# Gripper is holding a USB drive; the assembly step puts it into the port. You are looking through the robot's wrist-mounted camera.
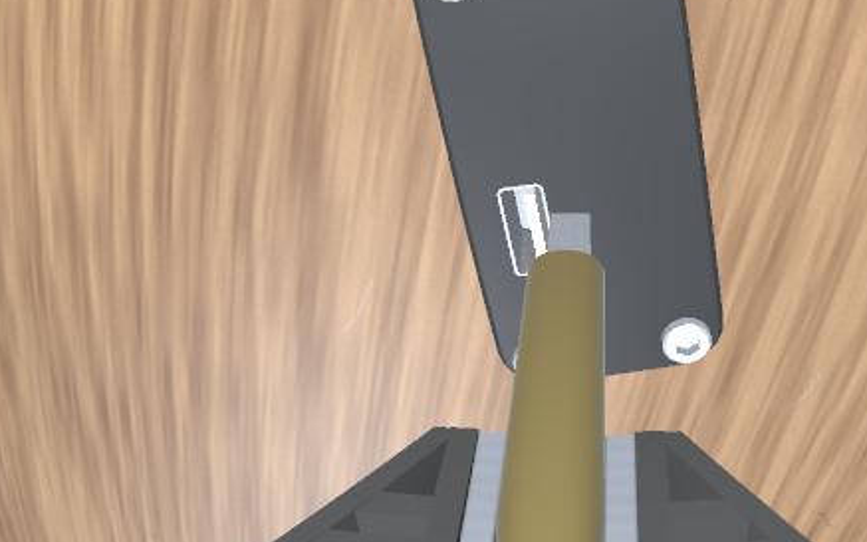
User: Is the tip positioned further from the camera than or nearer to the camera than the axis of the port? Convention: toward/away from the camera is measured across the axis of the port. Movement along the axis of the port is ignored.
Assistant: Nearer

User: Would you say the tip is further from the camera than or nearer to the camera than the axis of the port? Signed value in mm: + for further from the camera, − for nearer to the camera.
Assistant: -3.3

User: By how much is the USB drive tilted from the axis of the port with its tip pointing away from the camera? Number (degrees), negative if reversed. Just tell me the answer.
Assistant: -3

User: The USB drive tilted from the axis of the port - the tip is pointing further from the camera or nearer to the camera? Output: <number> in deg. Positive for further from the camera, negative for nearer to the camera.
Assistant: -3

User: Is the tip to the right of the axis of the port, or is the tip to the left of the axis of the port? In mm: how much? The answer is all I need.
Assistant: 5.3 mm right

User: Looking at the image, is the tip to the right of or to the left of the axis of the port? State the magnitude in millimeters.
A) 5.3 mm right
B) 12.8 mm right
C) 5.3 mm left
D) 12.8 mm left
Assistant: A

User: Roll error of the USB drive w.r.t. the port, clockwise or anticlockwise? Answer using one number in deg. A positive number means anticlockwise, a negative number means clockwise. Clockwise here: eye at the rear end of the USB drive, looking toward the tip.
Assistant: -8

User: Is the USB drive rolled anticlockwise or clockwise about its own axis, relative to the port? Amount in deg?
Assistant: 8° clockwise
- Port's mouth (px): (528, 231)
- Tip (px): (571, 255)
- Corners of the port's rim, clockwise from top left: (499, 191), (539, 185), (557, 269), (518, 274)
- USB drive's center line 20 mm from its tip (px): (564, 369)
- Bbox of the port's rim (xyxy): [499, 185, 557, 274]

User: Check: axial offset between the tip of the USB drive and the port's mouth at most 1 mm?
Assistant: No
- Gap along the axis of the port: 10.6 mm
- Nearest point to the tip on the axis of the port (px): (525, 276)
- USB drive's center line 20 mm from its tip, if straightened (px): (572, 362)
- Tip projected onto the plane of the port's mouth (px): (571, 210)
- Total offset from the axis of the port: 6.2 mm
